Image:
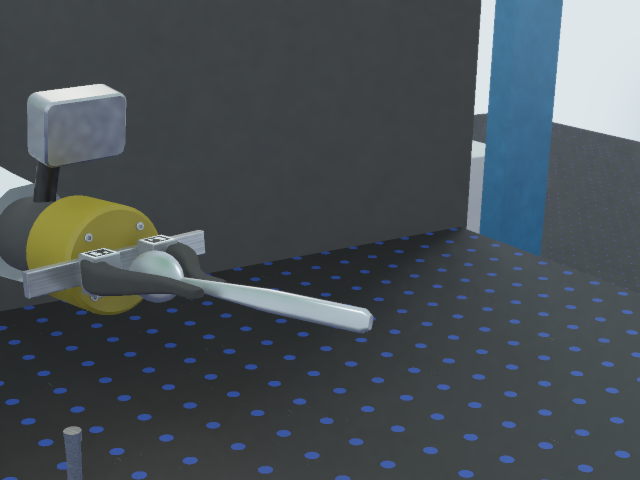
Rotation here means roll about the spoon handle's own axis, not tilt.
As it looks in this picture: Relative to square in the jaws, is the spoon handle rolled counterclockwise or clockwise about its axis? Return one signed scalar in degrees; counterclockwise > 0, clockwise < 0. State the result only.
-19.2
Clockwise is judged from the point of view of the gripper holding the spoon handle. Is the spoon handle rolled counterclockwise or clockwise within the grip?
Counterclockwise
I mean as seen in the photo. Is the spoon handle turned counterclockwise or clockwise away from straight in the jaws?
Clockwise
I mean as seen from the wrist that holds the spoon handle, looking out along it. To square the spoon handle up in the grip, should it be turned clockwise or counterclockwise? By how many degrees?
19.2 deg clockwise
